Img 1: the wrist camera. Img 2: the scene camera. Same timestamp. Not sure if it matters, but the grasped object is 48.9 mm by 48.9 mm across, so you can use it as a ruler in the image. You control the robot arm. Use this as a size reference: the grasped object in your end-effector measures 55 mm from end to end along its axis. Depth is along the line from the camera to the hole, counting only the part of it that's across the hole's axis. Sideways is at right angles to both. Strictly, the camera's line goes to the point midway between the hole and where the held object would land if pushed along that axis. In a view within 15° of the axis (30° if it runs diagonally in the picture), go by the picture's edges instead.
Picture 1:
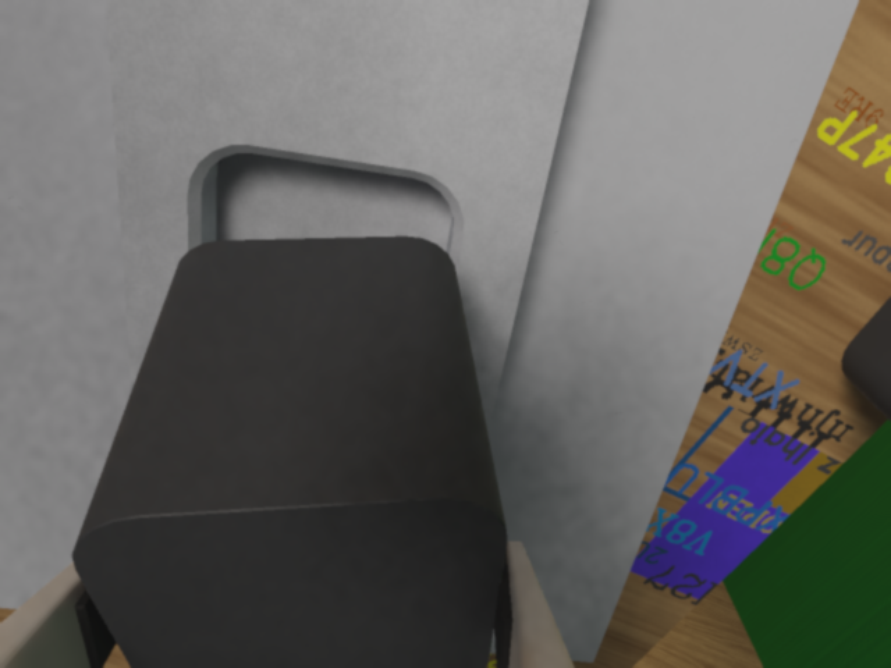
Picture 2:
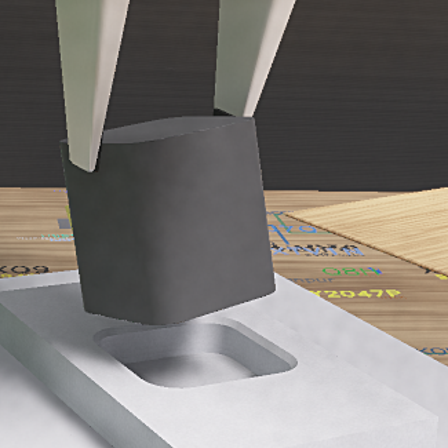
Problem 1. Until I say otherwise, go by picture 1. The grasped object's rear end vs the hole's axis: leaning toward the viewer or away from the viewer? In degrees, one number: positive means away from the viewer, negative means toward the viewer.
+9
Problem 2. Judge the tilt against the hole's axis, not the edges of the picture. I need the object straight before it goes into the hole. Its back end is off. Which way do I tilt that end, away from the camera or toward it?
Toward the camera.
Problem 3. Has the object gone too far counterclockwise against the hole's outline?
Yes
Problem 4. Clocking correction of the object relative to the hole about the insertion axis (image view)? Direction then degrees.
CW 8 deg
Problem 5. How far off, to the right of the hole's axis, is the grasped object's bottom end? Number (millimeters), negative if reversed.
+4.3
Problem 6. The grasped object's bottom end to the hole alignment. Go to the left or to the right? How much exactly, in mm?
left, 4.3 mm
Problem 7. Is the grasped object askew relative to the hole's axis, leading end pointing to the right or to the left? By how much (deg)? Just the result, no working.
left, 8°
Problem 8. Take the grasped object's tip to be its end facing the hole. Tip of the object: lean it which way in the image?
Right
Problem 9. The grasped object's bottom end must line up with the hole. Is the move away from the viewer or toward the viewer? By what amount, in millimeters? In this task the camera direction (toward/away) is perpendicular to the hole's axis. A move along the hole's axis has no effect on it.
toward, 4.6 mm
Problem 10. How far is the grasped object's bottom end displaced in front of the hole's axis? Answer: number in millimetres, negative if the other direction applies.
-4.6
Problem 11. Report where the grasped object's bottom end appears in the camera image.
(325, 348)
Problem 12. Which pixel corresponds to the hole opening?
(322, 287)
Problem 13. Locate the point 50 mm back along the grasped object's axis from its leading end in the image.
(312, 590)
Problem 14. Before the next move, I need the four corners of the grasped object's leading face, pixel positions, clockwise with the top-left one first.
(163, 240), (459, 234), (448, 429), (217, 441)
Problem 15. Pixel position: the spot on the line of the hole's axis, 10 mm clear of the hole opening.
(314, 308)
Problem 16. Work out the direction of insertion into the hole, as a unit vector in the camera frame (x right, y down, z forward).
[-0.02, -0.47, 0.88]
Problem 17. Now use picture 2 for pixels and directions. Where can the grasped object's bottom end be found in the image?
(179, 299)
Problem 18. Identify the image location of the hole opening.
(194, 349)
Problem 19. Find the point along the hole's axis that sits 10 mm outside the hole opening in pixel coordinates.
(195, 319)
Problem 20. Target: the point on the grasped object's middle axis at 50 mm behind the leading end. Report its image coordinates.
(157, 143)
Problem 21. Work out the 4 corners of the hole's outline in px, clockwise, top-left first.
(88, 332), (221, 314), (303, 366), (162, 389)
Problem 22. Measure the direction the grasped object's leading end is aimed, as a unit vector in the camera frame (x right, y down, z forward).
[0.13, 0.98, 0.14]
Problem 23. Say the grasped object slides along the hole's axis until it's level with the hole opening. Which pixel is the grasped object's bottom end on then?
(176, 344)
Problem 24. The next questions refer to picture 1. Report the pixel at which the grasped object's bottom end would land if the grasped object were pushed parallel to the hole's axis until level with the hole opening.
(335, 312)
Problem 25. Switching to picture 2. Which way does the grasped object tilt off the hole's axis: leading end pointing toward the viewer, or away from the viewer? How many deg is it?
toward, 6°
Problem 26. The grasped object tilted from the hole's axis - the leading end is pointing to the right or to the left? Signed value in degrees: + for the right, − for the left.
+11
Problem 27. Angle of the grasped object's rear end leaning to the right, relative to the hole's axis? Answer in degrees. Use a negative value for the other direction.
-11
